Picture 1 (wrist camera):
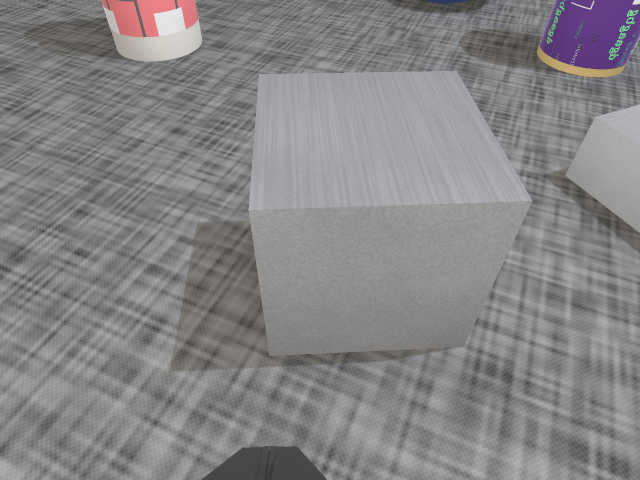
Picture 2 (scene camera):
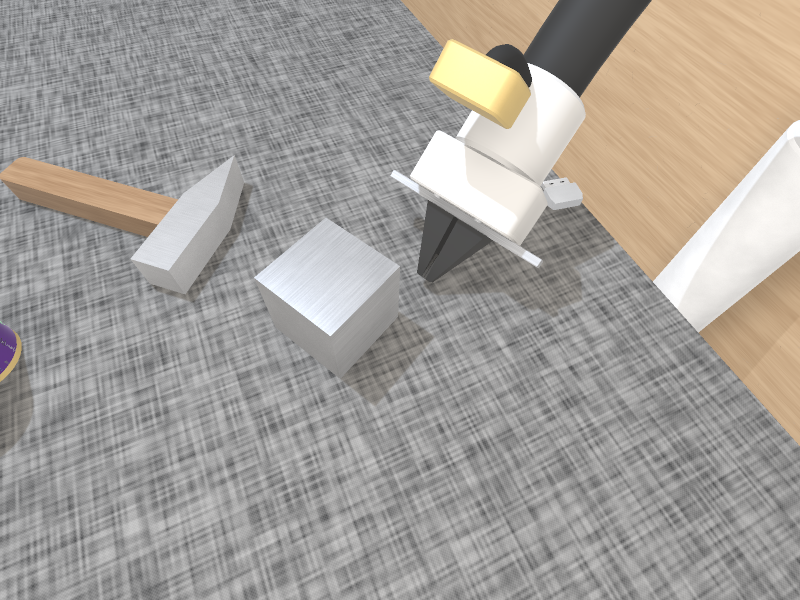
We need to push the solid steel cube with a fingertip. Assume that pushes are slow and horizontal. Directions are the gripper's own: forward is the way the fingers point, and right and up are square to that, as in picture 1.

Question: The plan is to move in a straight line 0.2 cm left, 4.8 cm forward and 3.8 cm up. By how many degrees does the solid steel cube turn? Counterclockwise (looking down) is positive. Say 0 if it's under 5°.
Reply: -27

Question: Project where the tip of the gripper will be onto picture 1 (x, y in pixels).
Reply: (273, 263)

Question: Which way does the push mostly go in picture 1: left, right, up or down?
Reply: up

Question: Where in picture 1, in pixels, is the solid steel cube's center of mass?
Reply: (363, 213)
